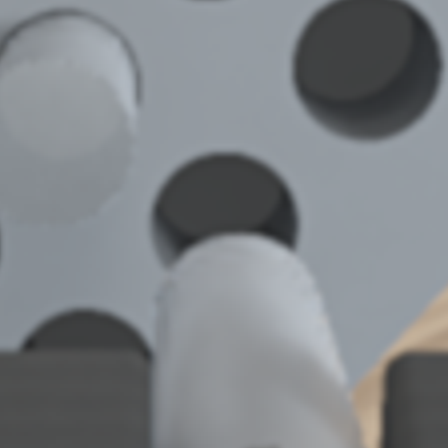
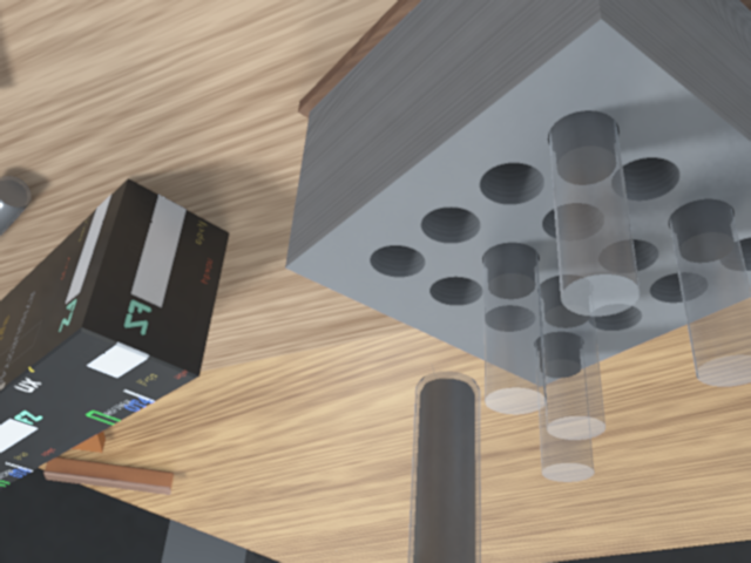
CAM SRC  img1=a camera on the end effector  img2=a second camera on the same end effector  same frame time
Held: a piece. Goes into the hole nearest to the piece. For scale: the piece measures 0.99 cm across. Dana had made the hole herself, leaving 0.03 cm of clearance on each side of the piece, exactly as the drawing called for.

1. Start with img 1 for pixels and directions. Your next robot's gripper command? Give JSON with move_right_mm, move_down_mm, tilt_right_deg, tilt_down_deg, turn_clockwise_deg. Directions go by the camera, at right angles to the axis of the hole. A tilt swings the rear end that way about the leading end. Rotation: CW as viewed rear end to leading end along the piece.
{"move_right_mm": 0.0, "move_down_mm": 0.0, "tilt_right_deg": 0, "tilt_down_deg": 0, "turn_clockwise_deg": 0}
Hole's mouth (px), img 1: (224, 225)
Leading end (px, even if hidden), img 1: (237, 315)
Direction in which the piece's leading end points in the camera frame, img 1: [0.00, -0.21, 0.98]
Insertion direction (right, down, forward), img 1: [0.00, -0.21, 0.98]
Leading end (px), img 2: (447, 384)
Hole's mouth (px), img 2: (450, 225)
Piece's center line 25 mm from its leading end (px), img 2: (444, 550)
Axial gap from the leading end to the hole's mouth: 31 mm
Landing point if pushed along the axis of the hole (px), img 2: (450, 225)
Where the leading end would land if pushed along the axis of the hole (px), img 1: (224, 225)
